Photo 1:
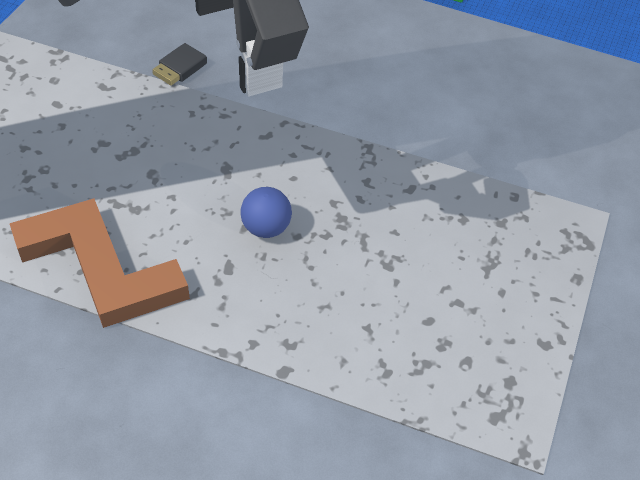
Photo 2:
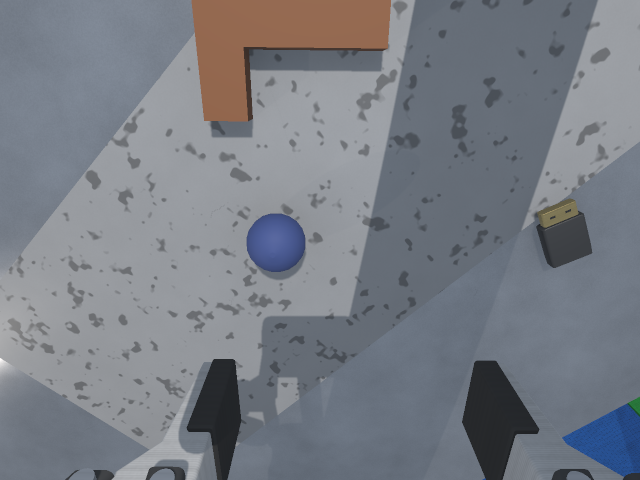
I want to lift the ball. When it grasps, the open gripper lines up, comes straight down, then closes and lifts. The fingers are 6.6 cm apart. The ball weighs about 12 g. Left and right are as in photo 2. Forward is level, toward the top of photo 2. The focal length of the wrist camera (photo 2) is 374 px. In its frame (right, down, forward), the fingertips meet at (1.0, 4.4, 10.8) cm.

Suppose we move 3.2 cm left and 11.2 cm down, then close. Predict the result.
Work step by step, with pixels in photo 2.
Open fingertips: (222, 240) and (339, 241)
Their height above the table: 1.9 cm
Way in: clear.
The fingers overlap it by 1.4 cm from their tips.
Width at the pads: 3.2 cm
Once gripped, the pads press on it about 10° from head-on.
Weight: about 12 g
Center of mass: (276, 242), 0.2 cm horizontally from the middle of where it's gripped
The pads can hold that.
Answer: It's held firmly, and lifts cleanly.
